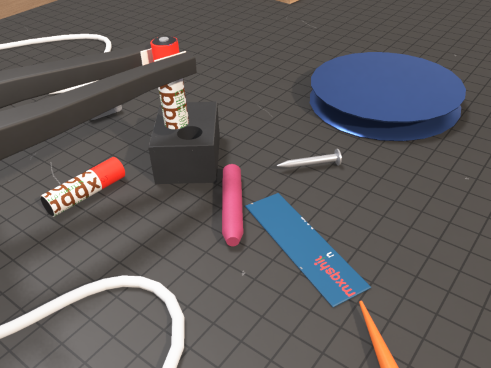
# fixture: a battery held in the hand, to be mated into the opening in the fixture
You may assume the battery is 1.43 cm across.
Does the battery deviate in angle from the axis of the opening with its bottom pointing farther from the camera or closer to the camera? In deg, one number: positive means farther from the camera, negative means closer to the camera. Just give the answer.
-2
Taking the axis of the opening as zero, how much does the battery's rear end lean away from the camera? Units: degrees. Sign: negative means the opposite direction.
2
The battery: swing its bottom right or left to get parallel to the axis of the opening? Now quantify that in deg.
1° left
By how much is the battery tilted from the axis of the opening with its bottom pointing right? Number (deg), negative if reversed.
1
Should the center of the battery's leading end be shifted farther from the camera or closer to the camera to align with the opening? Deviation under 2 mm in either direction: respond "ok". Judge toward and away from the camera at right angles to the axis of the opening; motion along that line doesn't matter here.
Farther
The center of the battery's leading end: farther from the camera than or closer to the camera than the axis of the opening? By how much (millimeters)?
5.0 mm closer
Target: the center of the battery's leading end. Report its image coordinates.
[176, 123]
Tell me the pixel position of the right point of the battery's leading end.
[188, 121]
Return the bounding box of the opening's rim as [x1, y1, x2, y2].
[176, 126, 202, 139]
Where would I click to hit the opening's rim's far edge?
[188, 126]
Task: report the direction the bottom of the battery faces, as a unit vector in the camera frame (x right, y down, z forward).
[0.05, 0.80, 0.59]
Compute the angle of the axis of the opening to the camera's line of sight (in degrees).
58
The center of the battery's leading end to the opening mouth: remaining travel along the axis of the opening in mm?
10.5 mm
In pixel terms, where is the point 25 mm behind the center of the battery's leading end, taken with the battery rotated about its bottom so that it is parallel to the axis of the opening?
[171, 84]
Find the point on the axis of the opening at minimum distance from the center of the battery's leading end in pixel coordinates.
[187, 117]
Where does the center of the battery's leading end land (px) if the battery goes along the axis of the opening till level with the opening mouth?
[178, 138]
